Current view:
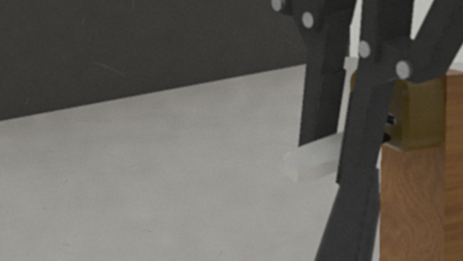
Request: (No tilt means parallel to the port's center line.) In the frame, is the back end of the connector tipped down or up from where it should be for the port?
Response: down
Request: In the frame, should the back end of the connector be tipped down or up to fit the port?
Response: up
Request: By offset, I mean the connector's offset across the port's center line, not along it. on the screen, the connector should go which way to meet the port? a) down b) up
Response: b
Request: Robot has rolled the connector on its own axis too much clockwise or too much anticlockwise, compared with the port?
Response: clockwise
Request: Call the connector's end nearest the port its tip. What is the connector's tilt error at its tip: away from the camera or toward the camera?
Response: The tip is off by 17° away from the camera.
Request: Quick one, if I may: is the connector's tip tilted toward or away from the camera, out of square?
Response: Away
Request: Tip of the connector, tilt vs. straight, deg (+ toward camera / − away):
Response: -17°
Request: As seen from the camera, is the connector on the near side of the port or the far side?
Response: far
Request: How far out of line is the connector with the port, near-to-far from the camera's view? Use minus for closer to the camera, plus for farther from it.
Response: +2 mm
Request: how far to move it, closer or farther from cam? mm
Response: closer, 2 mm
